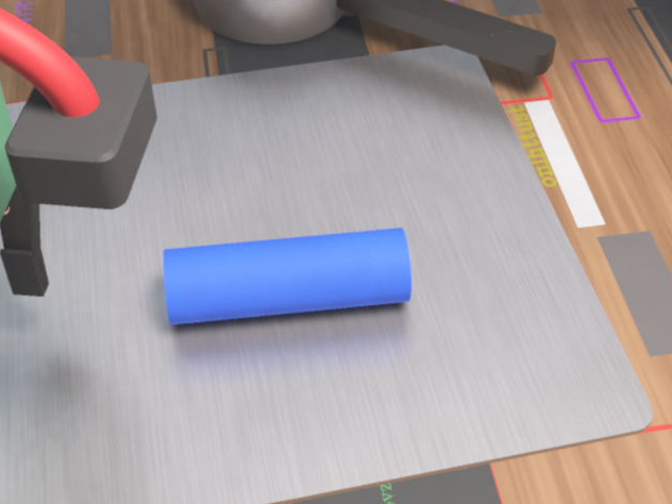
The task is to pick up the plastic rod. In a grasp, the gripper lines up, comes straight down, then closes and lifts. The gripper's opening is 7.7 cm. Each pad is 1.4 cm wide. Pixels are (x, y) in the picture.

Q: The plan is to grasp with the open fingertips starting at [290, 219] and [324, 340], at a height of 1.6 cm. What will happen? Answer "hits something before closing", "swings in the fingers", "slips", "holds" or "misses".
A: holds
